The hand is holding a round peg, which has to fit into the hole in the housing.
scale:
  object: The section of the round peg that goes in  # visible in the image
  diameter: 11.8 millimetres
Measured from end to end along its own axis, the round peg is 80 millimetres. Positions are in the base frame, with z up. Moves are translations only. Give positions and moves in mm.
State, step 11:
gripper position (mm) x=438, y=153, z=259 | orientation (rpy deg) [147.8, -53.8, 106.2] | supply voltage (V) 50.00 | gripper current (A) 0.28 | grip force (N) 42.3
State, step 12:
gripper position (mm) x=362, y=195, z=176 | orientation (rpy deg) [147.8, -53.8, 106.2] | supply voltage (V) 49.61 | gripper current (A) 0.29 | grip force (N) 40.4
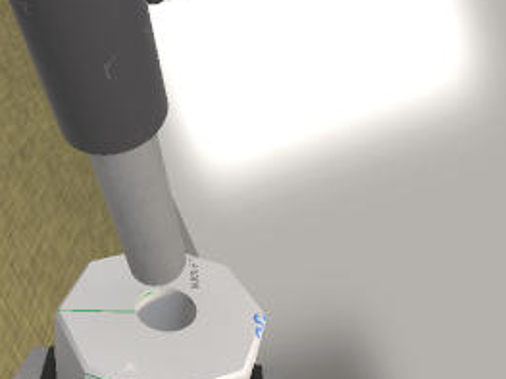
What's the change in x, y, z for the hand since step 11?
x=-76, y=42, z=-83
